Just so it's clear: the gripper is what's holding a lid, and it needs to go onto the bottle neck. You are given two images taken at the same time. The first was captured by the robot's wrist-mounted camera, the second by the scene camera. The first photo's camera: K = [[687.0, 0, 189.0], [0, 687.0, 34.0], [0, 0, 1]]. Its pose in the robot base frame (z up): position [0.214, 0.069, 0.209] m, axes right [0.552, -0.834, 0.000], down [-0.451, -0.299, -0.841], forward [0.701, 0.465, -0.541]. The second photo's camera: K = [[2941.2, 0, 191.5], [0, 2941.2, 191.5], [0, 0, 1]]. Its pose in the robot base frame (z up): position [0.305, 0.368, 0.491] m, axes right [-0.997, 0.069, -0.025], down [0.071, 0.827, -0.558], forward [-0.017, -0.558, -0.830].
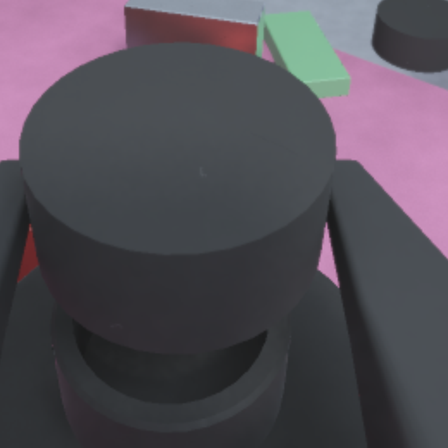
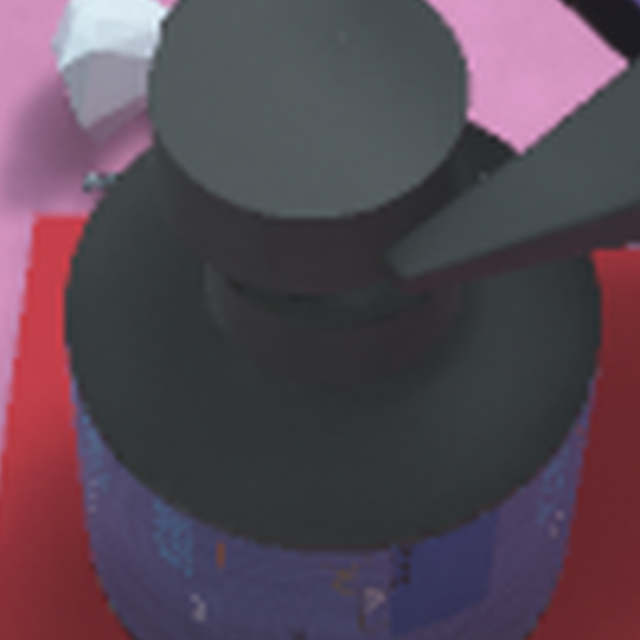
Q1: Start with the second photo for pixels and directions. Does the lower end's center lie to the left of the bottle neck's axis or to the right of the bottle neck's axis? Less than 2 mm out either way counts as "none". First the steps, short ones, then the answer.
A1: Lower end at (307, 165), bottle neck at (334, 213)
Gap along the axis ≈ 15.9 mm
Pushed straight on, it lands at (306, 222)
Its miss has a component of 28.0 px to the left
Scale that way ≈ 6.34 px/mm
Offset = 28.0 / 6.34 = 4.4 mm
=> Left
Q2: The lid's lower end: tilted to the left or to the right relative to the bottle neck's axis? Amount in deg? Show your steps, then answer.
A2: Lower end at (307, 165)
20 mm back along its center line: (308, 88)
If it were straight, that would be at (308, 88)
The difference has a component of 0.0 px to the right
At about 6.78 px/mm, that's 0.0 / 6.78 = 0.0 mm
Its tail end leans asin(0.0 / 20) = 0° that way
=> 0°
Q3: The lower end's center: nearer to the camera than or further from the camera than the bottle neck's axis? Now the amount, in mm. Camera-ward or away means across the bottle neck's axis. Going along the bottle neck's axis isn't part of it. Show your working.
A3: The second photo: lower end at (307, 165), bottle neck at (334, 213)
The first photo: lower end at (179, 224), bottle neck at (171, 306)
Let g be the gap along the axis, d the offset away from the second photo's camera, and s the offset to the right in the second photo
s ≈ -4.4 mm
In the second photo it looks 7.3 mm out along the axis: 0.55 g + 0.83 d + 0.01 s = 7.3
In the first photo it looks 12.9 mm out along the axis: 0.58 g - 0.55 d - 0.6 s = 12.9
Solving: g = 16.0 mm, d = -1.8 mm
=> Nearer, 1.8 mm
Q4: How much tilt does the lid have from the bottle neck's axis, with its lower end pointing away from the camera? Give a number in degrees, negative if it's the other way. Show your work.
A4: Lower end at (307, 165)
20 mm back along its center line: (308, 88)
If it were straight, that would be at (308, 88)
The difference has a component of 0.0 px nearer to the camera
At about 5.49 px/mm, that's 0.0 / 5.49 = 0.0 mm
Its tail end leans asin(0.0 / 20) = 0° that way
=> 0
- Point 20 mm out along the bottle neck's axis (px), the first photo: (169, 228)
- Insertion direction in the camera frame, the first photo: [0.00, 0.84, 0.54]
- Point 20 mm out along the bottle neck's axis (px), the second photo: (336, 140)
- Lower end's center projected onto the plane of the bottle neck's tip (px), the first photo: (180, 285)
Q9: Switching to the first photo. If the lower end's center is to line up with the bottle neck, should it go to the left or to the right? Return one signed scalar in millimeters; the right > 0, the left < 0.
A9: -1.6
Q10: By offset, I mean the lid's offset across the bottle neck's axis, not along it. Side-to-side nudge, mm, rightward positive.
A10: -1.6 mm
